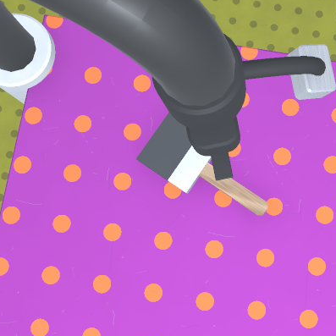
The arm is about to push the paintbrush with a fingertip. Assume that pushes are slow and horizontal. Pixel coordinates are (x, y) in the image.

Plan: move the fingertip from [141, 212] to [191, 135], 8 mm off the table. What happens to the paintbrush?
It slides, and turns clockwise by about 35° (seen from above).
